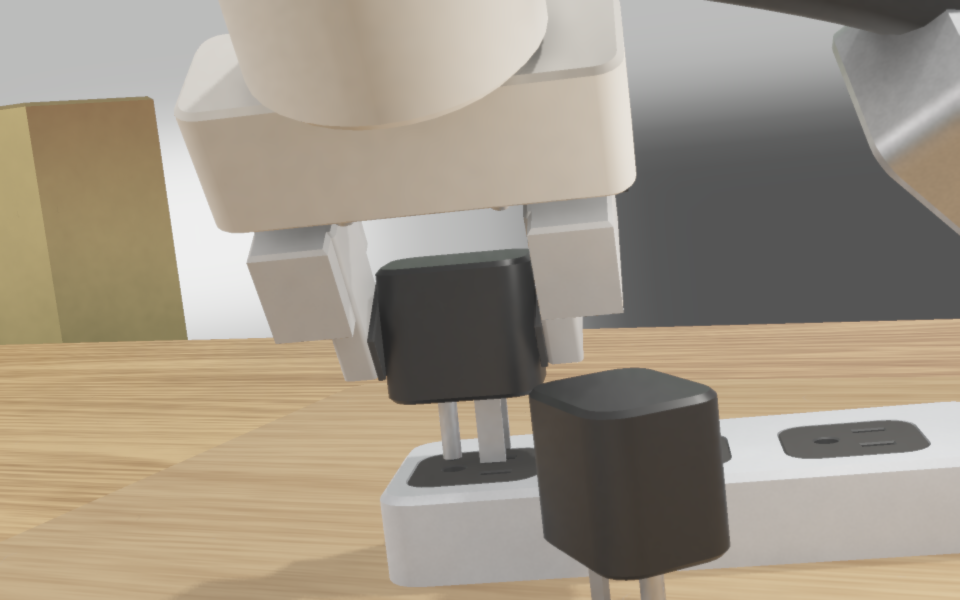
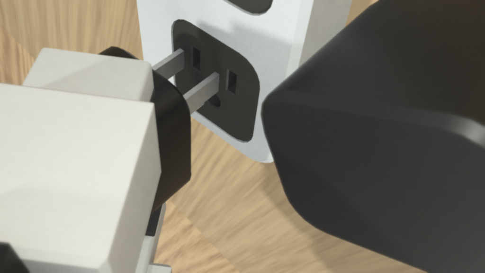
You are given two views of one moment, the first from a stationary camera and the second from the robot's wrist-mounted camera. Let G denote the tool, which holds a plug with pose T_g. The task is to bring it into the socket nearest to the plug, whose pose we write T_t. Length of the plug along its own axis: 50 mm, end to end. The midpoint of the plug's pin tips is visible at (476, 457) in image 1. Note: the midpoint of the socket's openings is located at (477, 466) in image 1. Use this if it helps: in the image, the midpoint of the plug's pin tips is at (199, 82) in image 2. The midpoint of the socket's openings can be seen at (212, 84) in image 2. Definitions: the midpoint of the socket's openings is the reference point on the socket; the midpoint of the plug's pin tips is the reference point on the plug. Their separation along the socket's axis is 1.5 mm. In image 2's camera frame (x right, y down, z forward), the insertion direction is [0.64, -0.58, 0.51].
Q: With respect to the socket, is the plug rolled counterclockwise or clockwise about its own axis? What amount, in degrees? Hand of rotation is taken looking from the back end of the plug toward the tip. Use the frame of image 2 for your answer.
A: 0°
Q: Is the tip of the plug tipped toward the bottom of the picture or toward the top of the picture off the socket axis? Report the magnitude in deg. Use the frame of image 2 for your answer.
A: 1° down
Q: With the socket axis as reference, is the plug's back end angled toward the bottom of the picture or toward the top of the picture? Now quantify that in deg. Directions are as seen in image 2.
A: 1° up
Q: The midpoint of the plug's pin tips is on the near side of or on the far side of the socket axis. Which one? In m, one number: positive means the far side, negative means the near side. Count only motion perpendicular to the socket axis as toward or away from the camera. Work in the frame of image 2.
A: 0.0023
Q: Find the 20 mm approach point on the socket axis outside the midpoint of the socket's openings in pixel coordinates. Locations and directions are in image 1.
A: (468, 388)
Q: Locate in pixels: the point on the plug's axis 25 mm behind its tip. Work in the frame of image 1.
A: (466, 359)
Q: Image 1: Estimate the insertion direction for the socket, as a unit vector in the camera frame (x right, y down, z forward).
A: [0.11, 0.98, 0.14]
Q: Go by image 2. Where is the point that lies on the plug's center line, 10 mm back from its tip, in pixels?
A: (174, 101)
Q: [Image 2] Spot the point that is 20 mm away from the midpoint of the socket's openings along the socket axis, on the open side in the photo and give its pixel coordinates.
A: (159, 125)
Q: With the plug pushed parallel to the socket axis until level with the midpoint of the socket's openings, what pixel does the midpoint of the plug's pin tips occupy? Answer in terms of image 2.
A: (203, 79)
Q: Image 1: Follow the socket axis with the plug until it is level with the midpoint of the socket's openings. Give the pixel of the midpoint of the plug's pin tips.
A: (476, 463)
